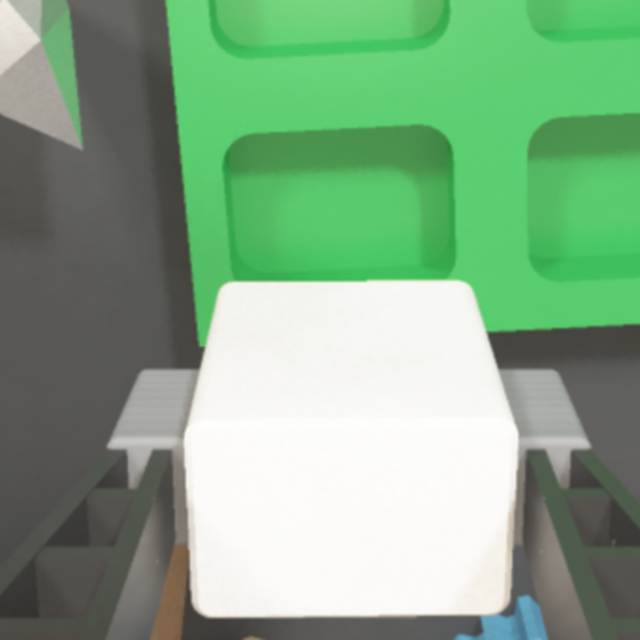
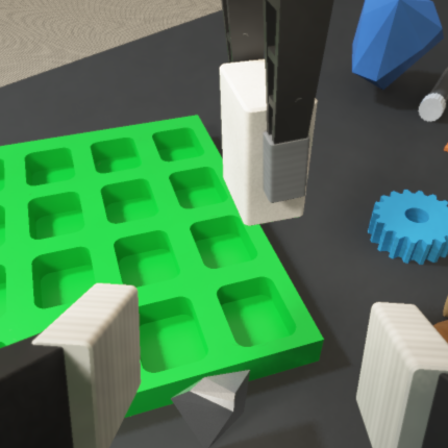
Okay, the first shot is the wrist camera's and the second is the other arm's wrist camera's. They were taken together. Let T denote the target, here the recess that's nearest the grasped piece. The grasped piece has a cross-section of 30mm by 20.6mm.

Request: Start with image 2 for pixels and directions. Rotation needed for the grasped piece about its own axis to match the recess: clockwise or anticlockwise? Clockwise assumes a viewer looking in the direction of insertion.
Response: anticlockwise
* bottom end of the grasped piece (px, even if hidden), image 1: (346, 361)
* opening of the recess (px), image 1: (340, 212)
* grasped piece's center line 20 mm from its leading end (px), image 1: (348, 434)
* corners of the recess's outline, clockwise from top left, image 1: (219, 134), (453, 122), (457, 287), (233, 299)
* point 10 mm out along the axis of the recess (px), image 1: (341, 230)
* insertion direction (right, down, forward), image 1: [-0.02, -0.33, 0.94]
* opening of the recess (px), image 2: (255, 309)
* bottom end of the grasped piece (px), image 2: (261, 196)
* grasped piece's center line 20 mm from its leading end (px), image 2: (263, 142)
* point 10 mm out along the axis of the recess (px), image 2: (255, 294)
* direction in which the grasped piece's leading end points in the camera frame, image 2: [-0.01, 0.64, 0.77]
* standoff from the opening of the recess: 60.7 mm
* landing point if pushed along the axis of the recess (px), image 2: (257, 309)
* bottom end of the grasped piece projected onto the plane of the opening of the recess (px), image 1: (341, 218)
